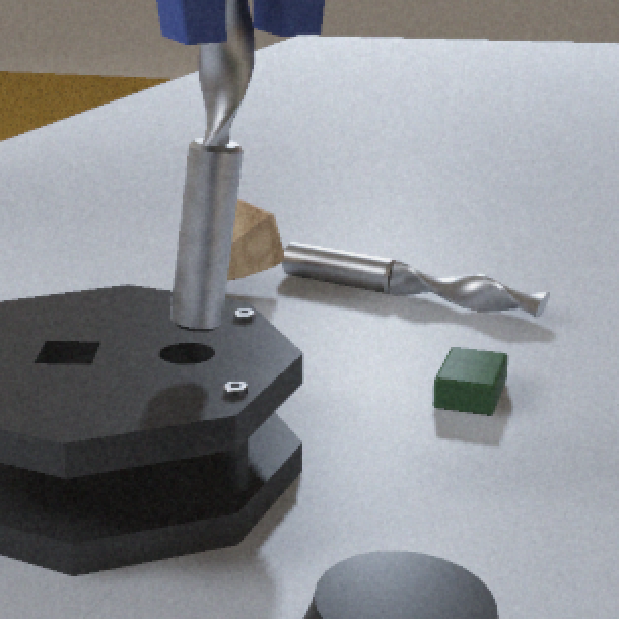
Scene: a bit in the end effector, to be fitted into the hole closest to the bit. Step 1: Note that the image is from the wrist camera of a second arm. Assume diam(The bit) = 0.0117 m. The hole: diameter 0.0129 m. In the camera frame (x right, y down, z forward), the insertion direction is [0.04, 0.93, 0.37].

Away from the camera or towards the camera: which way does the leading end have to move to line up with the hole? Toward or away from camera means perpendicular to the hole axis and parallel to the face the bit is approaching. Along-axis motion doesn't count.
away
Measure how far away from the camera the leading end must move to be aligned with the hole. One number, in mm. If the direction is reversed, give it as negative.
4.0
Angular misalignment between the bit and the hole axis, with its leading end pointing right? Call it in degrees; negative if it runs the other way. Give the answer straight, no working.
-8
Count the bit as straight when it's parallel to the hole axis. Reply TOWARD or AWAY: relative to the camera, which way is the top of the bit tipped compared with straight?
AWAY
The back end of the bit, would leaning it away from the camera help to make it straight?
No
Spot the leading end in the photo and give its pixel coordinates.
(195, 324)
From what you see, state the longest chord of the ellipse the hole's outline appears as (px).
56
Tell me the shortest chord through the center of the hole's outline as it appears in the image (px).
22
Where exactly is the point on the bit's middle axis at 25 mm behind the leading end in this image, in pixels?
(208, 215)
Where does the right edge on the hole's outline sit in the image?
(215, 352)
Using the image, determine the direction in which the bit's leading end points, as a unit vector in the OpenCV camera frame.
[-0.10, 0.94, 0.33]
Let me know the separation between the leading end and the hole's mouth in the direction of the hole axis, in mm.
8.5
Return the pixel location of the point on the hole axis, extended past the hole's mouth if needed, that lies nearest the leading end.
(186, 318)
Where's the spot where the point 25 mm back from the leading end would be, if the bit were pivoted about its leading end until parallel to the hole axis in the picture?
(192, 216)
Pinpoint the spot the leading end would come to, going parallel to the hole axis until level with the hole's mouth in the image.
(196, 359)
